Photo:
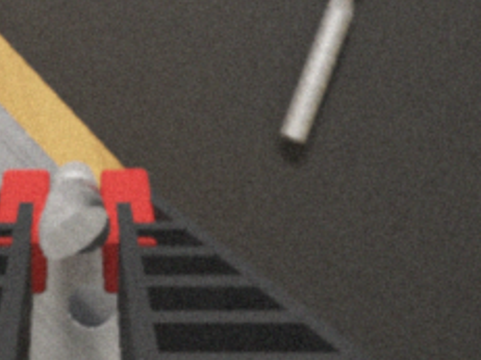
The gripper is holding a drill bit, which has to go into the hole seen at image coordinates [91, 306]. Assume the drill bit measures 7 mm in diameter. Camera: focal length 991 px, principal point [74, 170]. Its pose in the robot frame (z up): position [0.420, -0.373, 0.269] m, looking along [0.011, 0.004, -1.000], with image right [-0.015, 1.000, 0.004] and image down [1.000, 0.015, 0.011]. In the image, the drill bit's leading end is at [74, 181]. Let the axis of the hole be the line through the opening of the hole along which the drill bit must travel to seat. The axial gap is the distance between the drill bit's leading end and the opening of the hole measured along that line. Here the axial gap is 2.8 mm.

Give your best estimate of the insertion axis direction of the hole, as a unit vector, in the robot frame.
[0.00, 0.00, -1.00]
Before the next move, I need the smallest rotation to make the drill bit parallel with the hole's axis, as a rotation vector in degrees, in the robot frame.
[0, -2, 0]
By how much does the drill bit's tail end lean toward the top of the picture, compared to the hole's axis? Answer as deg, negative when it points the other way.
-2
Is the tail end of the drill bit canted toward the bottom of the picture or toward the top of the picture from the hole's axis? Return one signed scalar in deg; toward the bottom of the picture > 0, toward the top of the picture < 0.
+2
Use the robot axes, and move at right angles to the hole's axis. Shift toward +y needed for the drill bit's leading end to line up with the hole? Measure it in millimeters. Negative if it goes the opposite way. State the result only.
+3.3
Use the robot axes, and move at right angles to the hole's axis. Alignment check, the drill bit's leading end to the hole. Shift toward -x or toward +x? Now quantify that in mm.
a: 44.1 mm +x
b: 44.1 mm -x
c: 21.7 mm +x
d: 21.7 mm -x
c
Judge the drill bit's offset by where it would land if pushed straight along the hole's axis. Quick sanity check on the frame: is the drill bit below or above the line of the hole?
Above
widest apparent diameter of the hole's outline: 48 px
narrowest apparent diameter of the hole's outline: 48 px
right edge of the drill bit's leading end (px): [91, 181]
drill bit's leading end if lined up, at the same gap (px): [92, 308]
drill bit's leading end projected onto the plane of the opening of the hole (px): [74, 181]
